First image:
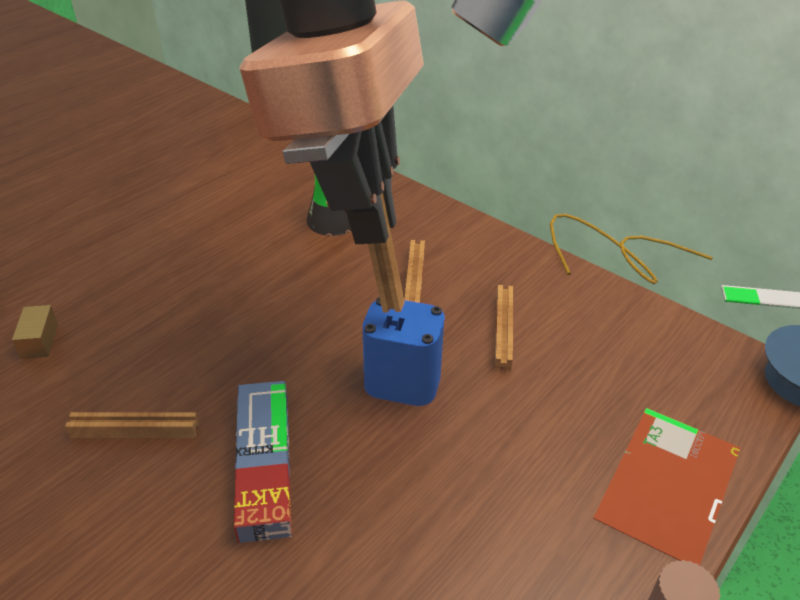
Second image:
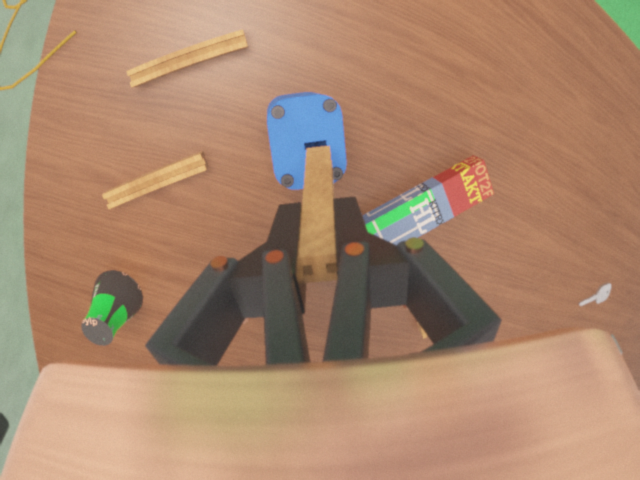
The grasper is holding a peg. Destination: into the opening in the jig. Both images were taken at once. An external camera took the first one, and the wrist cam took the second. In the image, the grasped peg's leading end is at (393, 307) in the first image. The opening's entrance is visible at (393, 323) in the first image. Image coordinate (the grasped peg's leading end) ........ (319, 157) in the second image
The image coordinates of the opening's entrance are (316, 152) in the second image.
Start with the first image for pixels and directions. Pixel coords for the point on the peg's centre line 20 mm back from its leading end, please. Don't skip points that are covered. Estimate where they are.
(387, 275)
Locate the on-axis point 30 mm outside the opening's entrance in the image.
(393, 281)
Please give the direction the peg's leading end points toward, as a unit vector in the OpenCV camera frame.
[0.17, 0.86, 0.48]
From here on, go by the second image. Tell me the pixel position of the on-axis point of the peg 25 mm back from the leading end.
(319, 186)
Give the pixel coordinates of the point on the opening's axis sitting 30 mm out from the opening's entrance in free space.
(326, 167)
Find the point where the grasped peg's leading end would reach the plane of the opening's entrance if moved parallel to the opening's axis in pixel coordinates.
(316, 152)
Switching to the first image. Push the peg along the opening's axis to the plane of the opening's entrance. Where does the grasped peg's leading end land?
(393, 323)
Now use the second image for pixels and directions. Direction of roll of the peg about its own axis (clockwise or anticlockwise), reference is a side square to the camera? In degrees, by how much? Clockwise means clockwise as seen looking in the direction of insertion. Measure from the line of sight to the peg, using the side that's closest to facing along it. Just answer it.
7° anticlockwise
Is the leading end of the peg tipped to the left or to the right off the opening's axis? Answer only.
right
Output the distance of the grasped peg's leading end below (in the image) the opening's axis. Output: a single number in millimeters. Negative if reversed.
0.0
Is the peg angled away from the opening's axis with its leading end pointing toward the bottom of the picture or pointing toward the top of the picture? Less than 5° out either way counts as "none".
up
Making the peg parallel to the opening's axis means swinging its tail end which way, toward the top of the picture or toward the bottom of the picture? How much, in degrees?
14° up
